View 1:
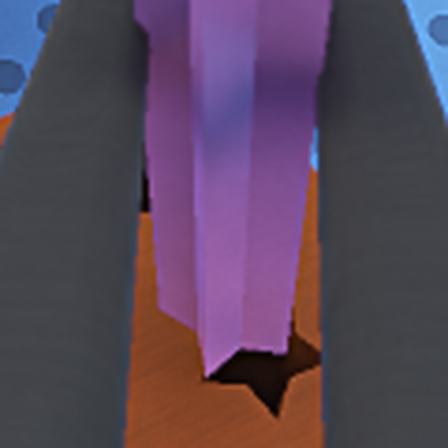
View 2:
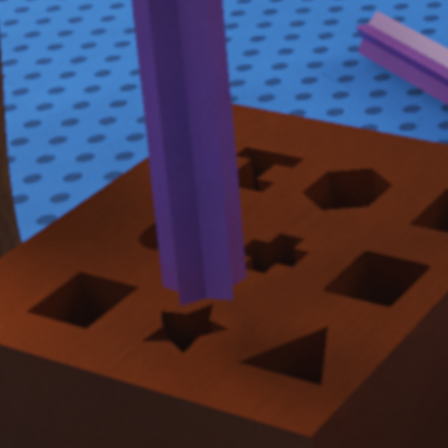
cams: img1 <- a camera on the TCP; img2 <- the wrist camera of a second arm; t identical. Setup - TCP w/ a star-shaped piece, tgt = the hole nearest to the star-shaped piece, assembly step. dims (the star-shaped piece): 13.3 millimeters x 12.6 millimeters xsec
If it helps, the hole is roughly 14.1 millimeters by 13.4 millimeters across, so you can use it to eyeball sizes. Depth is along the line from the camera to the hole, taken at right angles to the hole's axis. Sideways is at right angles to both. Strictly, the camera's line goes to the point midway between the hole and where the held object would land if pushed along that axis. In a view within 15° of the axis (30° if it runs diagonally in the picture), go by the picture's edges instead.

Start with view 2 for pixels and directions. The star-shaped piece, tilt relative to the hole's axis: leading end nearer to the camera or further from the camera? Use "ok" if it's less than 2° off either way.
nearer
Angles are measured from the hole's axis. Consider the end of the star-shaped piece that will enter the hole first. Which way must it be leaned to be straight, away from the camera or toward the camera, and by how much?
Away from the camera, 6°
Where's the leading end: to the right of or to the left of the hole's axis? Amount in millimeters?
right, 4.4 mm
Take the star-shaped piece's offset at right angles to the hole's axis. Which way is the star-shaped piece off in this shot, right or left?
It's off to the right.
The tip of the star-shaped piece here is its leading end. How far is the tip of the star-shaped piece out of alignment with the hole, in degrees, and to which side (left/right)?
5 degrees, left
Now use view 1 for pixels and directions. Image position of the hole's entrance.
(261, 350)
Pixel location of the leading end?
(229, 311)
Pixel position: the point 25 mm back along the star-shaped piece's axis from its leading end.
(231, 234)
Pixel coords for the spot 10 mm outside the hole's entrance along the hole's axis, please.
(275, 317)
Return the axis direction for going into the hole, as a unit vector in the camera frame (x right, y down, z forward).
[-0.09, 0.49, 0.86]
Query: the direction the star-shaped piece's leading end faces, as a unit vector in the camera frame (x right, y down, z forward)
[0.03, 0.44, 0.90]
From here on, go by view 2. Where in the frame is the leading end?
(205, 287)
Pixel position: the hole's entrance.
(185, 327)
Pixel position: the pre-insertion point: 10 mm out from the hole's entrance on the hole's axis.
(174, 276)
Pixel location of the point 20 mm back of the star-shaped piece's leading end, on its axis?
(194, 173)
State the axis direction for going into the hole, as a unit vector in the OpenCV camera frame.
[0.05, 0.86, 0.50]
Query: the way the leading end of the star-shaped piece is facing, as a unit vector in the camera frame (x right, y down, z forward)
[-0.01, 0.92, 0.39]
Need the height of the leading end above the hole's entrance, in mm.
6.9 mm
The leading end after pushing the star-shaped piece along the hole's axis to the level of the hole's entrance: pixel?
(212, 322)
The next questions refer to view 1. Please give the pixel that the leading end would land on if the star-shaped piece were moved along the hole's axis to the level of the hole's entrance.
(221, 334)
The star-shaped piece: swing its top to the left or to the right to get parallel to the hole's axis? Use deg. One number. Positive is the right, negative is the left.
5
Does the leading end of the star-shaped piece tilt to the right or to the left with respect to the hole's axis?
right
